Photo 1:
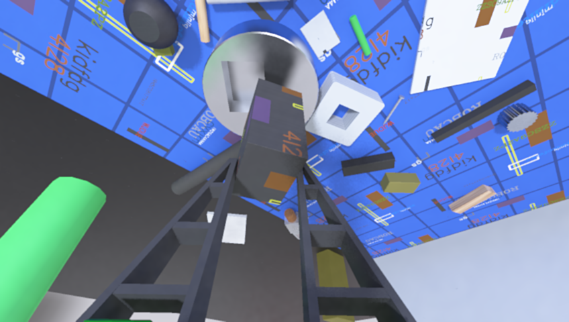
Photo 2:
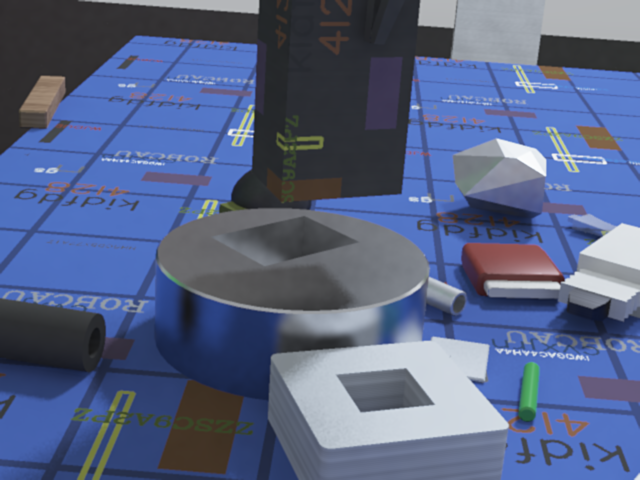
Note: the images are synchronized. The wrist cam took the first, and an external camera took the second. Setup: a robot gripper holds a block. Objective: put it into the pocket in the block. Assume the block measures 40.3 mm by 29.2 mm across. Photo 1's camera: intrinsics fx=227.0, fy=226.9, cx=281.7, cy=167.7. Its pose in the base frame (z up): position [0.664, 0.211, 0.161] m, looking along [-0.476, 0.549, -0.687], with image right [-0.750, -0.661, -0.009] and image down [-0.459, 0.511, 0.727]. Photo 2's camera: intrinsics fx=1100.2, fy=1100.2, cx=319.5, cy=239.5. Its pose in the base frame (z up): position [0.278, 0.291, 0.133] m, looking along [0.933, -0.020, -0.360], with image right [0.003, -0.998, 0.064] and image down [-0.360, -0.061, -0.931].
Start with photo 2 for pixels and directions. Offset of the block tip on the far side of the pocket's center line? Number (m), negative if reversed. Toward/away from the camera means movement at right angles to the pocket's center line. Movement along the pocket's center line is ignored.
-0.0173

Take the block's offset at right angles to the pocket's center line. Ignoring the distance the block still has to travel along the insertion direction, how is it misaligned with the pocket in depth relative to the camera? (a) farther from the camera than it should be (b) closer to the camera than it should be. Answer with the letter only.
b

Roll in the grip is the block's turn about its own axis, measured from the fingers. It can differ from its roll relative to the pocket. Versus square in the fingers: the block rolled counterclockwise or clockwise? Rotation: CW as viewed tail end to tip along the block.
Clockwise

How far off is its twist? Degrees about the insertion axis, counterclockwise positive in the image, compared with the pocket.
-19

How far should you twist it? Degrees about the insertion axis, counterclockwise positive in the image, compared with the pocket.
+19

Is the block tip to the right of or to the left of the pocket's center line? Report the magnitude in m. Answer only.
0.0120 m right

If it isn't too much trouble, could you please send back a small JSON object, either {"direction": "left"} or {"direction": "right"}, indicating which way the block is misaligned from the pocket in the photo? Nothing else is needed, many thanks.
{"direction": "right"}
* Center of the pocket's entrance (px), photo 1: (245, 89)
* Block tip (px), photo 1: (271, 111)
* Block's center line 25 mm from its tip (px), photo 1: (269, 133)
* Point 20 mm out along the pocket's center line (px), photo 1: (241, 102)
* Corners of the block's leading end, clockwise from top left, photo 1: (258, 77), (301, 92), (280, 138), (243, 127)
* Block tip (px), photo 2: (325, 183)
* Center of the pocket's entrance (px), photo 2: (285, 239)
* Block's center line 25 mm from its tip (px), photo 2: (330, 107)
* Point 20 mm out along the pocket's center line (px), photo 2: (288, 184)
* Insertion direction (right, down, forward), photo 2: [-0.06, 0.93, 0.36]
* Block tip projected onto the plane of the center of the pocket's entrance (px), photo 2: (320, 260)
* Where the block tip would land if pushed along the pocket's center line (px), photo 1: (272, 92)

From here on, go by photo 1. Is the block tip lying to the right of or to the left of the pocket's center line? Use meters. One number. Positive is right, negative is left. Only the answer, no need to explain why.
+0.0209

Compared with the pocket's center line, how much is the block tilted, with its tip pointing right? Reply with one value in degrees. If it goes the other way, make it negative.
0
